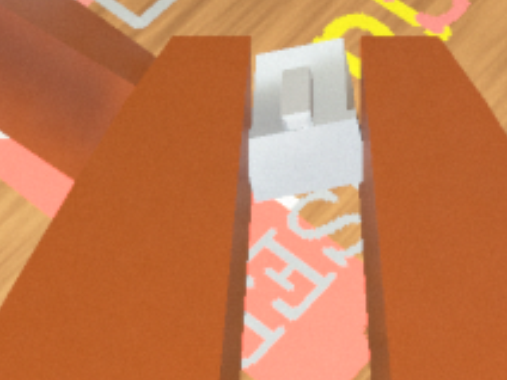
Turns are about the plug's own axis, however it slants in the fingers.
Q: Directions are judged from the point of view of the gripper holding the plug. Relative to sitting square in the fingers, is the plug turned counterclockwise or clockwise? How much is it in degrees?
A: 12° counterclockwise
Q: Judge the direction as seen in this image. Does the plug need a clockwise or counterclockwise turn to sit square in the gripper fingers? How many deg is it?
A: 12° clockwise
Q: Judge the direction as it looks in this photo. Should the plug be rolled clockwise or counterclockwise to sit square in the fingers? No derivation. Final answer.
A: Clockwise
